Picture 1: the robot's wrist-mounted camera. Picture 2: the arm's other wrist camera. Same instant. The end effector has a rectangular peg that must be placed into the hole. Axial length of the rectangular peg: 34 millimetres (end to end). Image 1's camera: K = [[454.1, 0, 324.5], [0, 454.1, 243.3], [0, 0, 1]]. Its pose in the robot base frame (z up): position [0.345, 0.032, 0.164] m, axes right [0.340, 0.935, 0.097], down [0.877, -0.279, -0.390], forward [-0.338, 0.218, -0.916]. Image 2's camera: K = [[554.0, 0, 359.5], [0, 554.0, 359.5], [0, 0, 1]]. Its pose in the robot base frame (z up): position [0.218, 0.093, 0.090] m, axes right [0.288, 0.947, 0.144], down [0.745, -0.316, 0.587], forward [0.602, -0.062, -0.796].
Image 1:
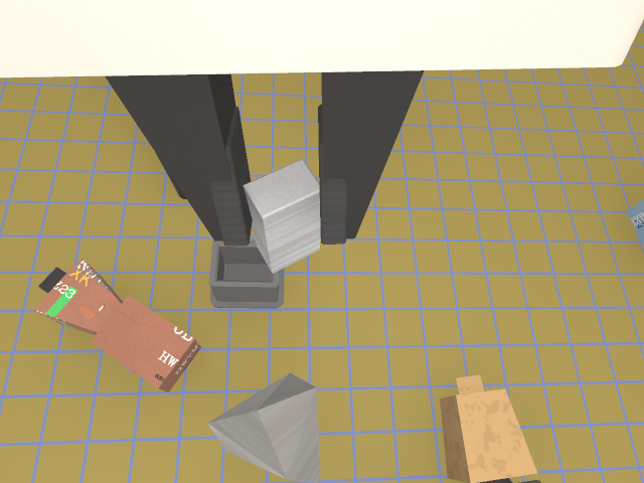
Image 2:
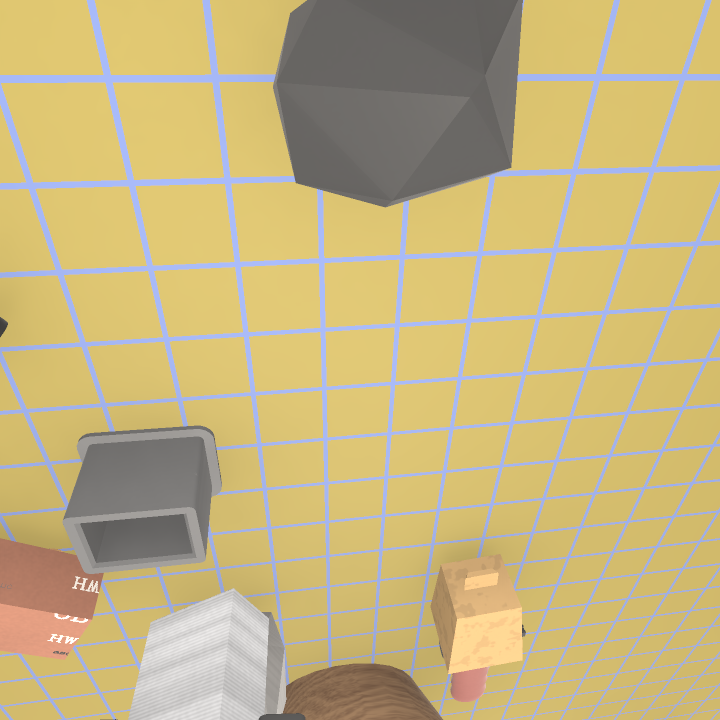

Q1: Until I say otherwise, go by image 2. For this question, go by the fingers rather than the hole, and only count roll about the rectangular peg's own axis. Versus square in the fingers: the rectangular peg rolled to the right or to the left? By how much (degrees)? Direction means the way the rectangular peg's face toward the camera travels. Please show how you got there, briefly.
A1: Across its tip, its midline runs from (173, 632) to (249, 602)
Square in the fingers, that would run from (164, 620) to (257, 614)
So it's rolled about 29° to the left
So: Left, 29°
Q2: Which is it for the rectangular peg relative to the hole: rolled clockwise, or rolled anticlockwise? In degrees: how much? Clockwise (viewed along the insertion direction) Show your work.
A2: Across its tip, its midline runs from (173, 632) to (249, 602)
Matched to the hole, that would run from (164, 620) to (257, 614)
So it's rolled about 29° anticlockwise
So: Anticlockwise, 29°
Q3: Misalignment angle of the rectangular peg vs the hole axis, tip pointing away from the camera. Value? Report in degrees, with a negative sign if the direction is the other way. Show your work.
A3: If it were straight, the rectangular peg would be seen about 60° from end-on
It's seen about 59° from end-on
Its tail end leans 60 - 59 = 1° nearer to the camera, so its tip points further from the camera
So: 1
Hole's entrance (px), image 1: (245, 262)
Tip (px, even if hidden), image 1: (288, 248)
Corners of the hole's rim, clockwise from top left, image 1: (219, 245), (272, 246), (271, 280), (216, 279)
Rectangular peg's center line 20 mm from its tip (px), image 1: (285, 216)
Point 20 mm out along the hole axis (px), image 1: (240, 238)
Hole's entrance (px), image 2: (138, 541)
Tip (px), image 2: (211, 617)
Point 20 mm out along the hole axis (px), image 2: (115, 653)
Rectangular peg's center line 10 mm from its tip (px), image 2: (202, 681)
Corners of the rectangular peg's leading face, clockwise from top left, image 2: (155, 619), (233, 588), (265, 615), (190, 644)
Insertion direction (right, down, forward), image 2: [-0.14, -0.59, 0.80]
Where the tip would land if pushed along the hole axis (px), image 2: (216, 537)
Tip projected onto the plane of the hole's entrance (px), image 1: (287, 266)
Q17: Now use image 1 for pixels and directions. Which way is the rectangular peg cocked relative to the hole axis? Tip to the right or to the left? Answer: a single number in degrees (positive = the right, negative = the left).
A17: 3
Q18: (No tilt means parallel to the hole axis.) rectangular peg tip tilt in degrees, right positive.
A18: 3
